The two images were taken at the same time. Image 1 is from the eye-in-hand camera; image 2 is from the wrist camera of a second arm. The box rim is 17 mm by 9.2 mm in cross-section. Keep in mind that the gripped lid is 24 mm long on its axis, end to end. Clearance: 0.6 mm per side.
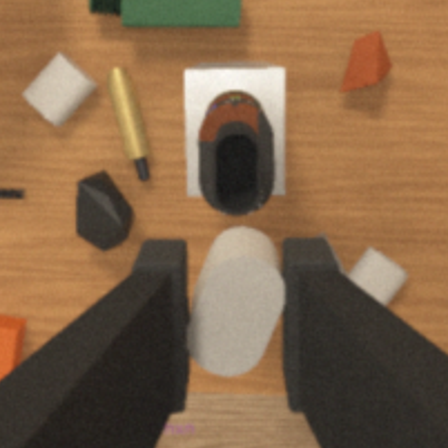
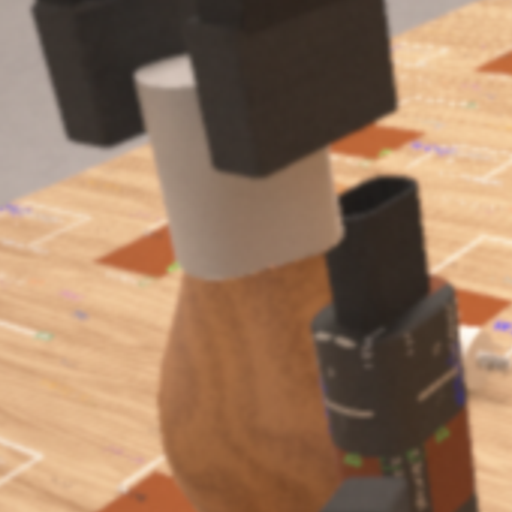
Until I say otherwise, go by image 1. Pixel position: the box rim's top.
[236, 172]
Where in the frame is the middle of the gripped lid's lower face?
[234, 278]
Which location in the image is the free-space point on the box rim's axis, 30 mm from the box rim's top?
[238, 201]
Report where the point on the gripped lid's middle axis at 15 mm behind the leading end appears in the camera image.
[235, 301]
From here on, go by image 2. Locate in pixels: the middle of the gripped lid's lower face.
[261, 248]
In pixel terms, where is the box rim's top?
[368, 195]
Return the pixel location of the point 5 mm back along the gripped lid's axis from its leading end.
[254, 212]
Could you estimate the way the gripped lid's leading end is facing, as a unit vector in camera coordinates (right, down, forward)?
[0.05, 0.86, 0.51]
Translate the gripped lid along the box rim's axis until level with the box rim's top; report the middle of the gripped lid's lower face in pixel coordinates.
[262, 252]
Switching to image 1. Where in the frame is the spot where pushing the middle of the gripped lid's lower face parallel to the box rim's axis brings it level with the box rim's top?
[234, 278]
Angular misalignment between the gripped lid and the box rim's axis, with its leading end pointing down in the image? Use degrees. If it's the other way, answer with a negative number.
1
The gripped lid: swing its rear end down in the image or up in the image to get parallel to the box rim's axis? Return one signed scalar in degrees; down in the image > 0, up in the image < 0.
1
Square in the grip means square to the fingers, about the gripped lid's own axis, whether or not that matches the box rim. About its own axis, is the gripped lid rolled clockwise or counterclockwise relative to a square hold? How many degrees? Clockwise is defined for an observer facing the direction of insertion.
23 degrees clockwise
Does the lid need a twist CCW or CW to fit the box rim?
It needs a 23° twist CCW.
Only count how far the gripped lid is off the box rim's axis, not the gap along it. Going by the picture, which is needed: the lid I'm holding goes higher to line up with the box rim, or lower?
higher
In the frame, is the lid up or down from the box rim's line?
It's down from the line in the frame.
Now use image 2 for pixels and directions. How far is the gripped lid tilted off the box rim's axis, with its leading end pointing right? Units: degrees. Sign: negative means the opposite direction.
-1
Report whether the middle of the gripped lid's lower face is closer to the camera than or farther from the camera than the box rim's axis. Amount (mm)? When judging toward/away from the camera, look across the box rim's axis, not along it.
14.5 mm closer
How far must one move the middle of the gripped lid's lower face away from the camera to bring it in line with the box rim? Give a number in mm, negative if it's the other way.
14.5
